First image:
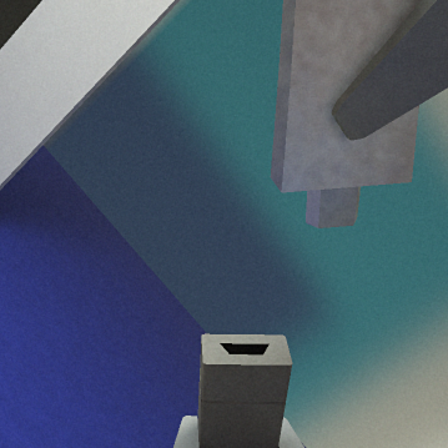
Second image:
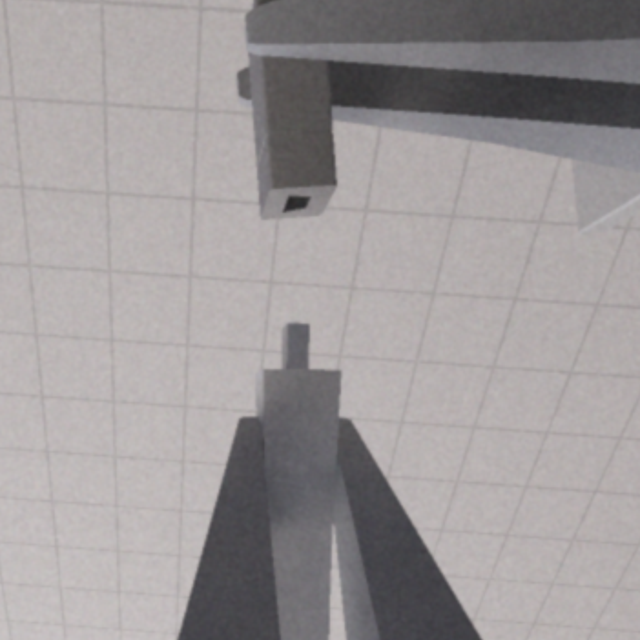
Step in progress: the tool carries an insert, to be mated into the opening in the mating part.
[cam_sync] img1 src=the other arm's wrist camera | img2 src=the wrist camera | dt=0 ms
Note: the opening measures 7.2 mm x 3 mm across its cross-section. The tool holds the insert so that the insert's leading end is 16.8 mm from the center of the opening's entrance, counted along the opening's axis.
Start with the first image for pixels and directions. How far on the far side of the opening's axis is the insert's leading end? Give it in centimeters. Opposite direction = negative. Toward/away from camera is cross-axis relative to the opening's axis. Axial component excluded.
0.46
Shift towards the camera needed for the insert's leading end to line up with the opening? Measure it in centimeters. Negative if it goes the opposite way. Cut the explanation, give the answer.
0.46
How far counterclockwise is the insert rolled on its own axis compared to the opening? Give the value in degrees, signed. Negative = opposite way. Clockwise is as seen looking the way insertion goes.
2
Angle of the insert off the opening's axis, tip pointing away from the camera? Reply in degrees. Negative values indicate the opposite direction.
-4
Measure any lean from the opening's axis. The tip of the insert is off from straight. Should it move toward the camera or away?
away
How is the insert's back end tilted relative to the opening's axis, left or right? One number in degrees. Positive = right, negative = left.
-5
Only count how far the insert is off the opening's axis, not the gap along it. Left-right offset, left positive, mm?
-9.2 mm
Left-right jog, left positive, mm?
9.2 mm
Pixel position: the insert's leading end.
[333, 224]
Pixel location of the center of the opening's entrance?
[245, 349]
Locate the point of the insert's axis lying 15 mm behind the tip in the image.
[345, 86]
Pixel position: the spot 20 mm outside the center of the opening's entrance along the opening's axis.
[260, 204]
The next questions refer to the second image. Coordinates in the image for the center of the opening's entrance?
[296, 203]
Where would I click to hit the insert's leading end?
[296, 325]
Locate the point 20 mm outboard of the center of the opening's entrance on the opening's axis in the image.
[308, 362]
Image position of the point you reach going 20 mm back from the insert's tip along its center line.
[292, 499]
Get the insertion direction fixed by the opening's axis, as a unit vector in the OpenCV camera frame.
[-0.07, -1.00, 0.00]
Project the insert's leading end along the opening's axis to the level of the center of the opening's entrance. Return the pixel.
[285, 177]
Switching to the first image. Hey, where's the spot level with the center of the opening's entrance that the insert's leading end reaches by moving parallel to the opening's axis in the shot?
[311, 340]
